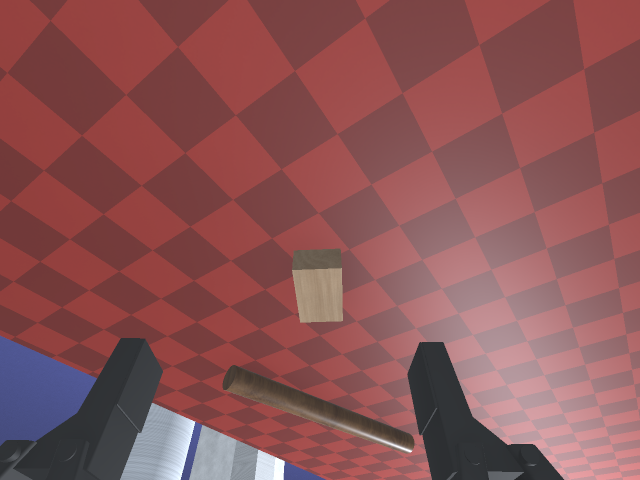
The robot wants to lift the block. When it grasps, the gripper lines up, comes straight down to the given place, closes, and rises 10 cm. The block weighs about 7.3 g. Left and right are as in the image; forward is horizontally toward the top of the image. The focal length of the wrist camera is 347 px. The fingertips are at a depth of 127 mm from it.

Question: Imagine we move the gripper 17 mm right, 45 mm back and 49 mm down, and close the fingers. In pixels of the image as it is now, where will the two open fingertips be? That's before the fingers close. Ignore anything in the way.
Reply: (241, 318) and (411, 320)

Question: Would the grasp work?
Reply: Yes

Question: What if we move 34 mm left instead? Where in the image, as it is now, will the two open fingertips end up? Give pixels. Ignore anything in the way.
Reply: (60, 355) and (319, 358)

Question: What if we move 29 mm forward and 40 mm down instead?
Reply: (168, 223) and (405, 227)

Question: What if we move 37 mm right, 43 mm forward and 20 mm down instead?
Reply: (249, 228) and (536, 233)

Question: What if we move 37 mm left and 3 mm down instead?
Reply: (57, 348) and (312, 351)
